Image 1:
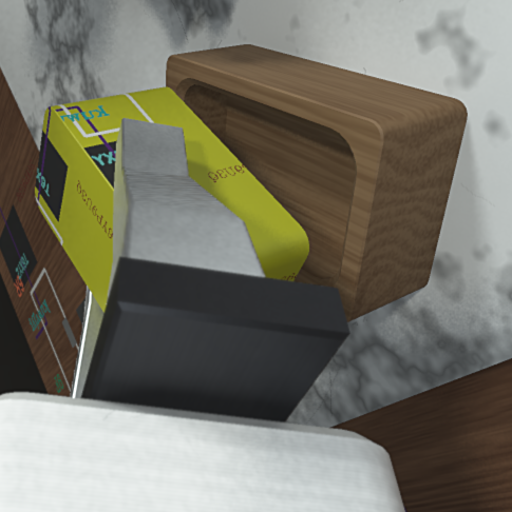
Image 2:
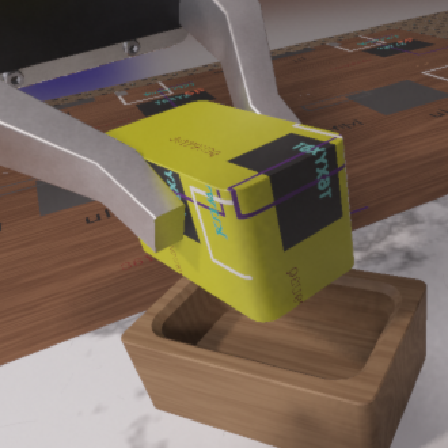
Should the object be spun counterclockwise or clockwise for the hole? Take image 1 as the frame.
Counterclockwise
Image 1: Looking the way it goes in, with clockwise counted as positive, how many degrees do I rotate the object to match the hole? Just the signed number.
-21
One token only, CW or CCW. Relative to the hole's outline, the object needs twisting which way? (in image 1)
CCW
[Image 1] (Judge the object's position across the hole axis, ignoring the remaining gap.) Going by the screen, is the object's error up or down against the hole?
The error is down on the screen.
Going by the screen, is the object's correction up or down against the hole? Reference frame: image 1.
The correction is up on the screen.
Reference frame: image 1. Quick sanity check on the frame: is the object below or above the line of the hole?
Below
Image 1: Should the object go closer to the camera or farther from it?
Farther
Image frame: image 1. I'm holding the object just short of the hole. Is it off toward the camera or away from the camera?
It's off toward the camera.
